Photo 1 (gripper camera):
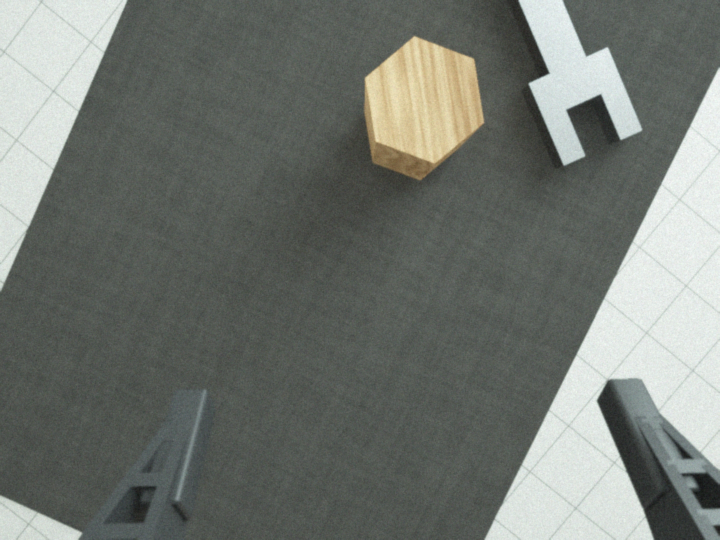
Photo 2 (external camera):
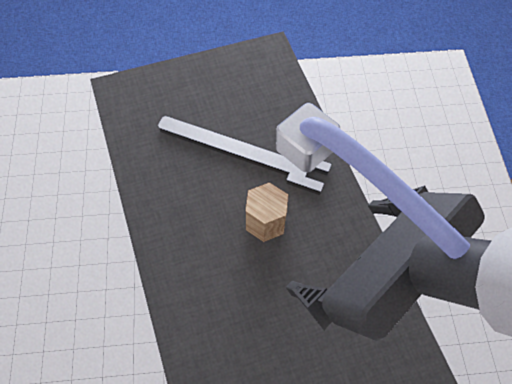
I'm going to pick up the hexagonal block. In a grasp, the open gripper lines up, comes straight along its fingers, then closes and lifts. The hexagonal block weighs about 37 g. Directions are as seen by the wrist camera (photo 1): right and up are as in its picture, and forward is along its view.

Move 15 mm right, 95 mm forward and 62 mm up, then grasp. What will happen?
The fingers miss it, and close on air.

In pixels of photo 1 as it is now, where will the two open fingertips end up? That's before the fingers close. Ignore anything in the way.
(312, 201) and (527, 196)

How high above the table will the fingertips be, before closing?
8 mm

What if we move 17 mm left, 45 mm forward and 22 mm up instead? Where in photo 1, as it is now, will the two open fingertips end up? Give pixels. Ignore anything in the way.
(202, 299) and (483, 291)

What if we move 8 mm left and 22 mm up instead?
(179, 308) and (567, 298)
